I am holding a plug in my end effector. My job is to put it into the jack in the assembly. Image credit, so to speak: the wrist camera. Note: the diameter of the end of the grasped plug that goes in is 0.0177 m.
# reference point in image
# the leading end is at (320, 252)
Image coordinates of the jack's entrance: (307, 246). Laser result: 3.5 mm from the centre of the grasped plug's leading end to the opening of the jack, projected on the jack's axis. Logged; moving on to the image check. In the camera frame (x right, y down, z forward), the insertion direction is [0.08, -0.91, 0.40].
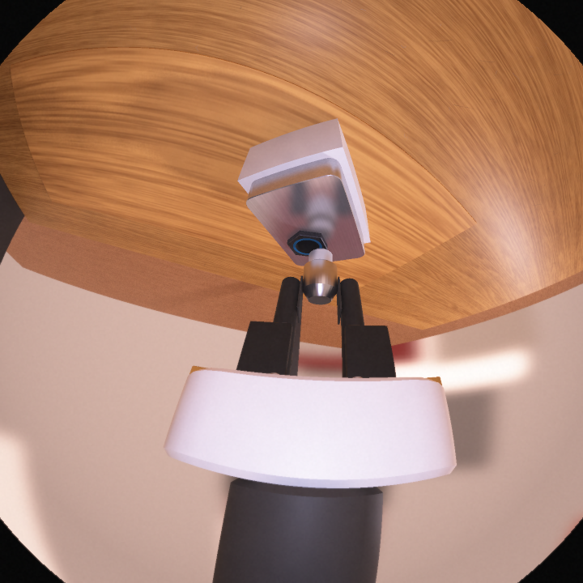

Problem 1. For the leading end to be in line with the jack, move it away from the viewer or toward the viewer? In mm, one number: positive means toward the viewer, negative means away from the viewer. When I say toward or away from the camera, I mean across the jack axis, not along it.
+1.8
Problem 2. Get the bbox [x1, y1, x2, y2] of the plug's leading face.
[312, 247, 328, 257]
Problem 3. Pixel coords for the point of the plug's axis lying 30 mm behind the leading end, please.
(320, 288)
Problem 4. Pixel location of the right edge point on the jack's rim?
(319, 247)
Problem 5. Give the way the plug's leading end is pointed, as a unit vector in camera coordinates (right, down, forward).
[0.08, -0.91, 0.41]
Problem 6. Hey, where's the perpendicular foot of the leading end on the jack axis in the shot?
(307, 250)
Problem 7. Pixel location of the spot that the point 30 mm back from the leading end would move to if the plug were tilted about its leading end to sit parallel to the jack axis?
(320, 288)
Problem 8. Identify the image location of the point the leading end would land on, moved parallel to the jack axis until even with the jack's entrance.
(320, 248)
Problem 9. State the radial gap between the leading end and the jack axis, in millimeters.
10.4 mm
